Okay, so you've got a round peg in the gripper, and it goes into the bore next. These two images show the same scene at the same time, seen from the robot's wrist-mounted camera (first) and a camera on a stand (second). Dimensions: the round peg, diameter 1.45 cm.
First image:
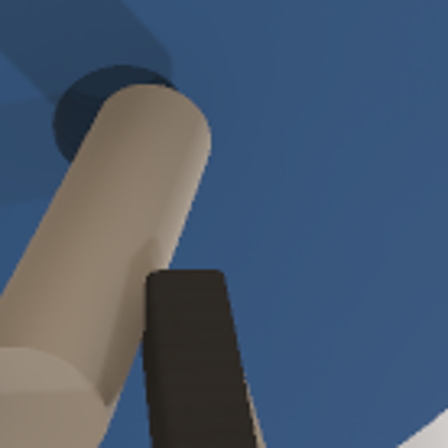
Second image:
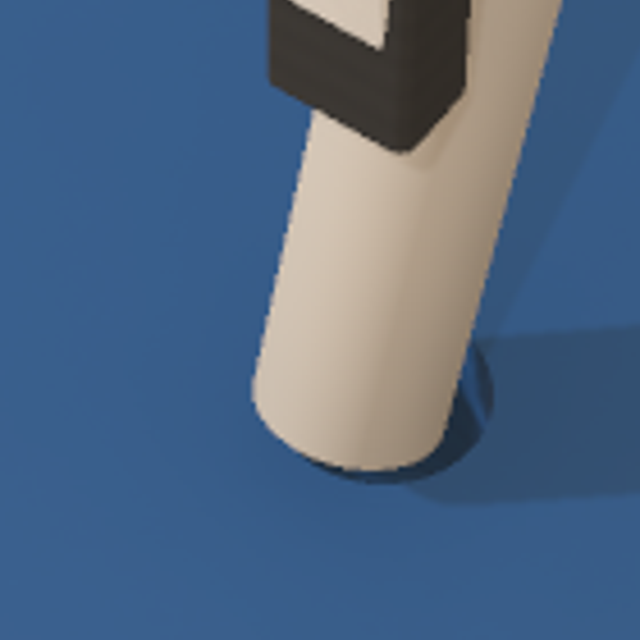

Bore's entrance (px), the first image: x=120, y=124
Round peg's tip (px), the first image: x=153, y=136
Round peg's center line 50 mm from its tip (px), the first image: x=33, y=401
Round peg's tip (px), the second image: x=349, y=404
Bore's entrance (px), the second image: x=382, y=391
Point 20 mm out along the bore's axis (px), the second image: x=385, y=221
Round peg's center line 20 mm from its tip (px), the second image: x=403, y=185
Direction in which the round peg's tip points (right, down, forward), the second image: [-0.24, 0.65, 0.72]
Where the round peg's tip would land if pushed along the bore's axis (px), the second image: x=349, y=423
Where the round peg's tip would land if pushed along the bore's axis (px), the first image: x=151, y=126
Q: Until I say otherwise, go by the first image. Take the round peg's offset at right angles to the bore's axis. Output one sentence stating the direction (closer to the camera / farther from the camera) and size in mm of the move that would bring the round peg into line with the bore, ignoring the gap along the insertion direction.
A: Move it 1.0 mm closer to the camera.
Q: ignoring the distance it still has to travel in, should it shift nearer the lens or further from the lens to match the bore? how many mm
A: nearer the lens, 1.0 mm
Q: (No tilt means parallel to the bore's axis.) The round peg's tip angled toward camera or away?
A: away
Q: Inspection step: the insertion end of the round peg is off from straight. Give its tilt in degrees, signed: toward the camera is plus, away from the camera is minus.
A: -4°
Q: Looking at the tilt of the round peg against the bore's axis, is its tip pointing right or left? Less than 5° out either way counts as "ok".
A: Right
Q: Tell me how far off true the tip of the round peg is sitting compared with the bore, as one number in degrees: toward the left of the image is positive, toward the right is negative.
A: -18°
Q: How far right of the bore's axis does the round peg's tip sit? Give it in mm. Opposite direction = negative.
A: +3.7
